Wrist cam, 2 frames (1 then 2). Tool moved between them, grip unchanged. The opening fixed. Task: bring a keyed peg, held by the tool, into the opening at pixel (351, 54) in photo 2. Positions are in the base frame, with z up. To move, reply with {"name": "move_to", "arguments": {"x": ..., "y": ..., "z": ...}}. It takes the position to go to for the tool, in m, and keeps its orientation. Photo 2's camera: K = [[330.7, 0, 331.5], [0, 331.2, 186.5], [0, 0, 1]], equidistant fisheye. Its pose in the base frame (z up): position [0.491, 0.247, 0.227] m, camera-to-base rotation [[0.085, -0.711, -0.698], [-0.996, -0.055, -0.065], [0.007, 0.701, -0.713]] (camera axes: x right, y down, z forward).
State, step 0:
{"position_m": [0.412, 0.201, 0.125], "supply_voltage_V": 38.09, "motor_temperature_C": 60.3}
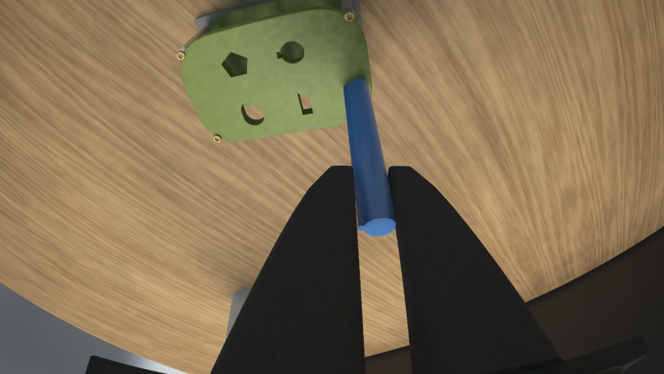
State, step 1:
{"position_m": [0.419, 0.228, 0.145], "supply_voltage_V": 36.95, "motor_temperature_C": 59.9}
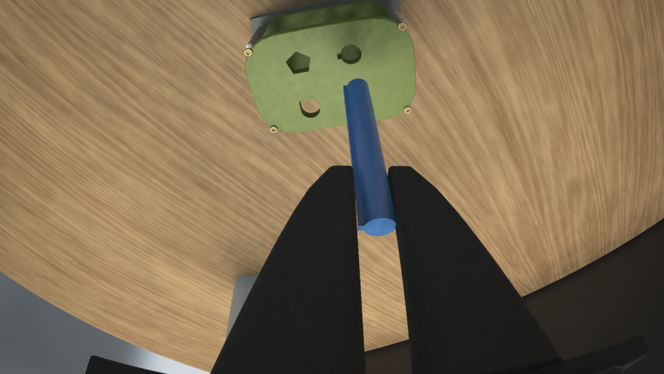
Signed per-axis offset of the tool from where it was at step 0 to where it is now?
[0.007, 0.027, 0.020]
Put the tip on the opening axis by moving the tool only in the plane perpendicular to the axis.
{"name": "move_to", "arguments": {"x": 0.426, "y": 0.231, "z": 0.145}}
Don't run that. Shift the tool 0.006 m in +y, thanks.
{"name": "move_to", "arguments": {"x": 0.419, "y": 0.234, "z": 0.145}}
